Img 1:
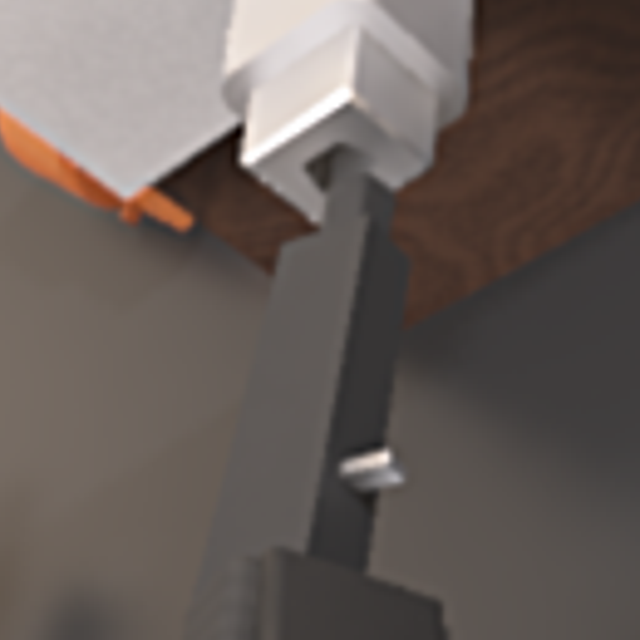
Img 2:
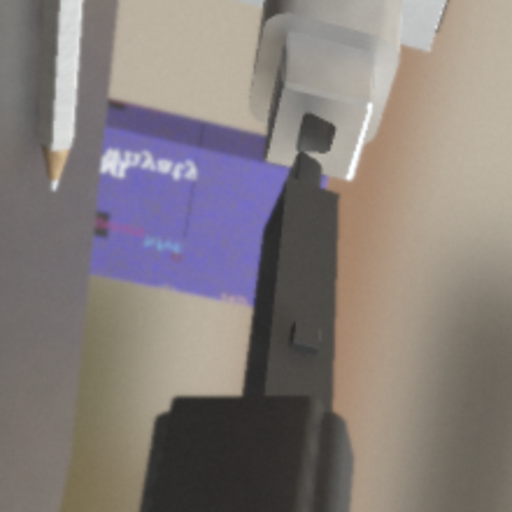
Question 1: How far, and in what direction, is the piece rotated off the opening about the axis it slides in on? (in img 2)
8.2 degrees clockwise
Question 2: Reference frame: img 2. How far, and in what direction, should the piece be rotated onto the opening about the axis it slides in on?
8.2 degrees counterclockwise
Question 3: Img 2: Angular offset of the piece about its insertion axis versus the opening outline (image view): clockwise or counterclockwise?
clockwise
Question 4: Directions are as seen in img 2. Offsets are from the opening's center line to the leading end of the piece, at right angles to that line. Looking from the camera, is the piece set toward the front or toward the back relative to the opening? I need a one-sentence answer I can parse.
It is set toward the back.
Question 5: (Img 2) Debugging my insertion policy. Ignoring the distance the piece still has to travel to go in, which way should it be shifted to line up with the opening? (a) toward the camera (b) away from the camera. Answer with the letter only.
a
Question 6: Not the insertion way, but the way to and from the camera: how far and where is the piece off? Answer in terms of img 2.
1.8 mm too far from the camera
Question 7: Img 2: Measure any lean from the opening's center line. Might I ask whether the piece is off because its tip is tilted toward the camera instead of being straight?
No
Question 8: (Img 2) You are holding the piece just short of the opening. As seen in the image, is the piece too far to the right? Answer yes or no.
No
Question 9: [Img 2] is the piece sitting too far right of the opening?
no
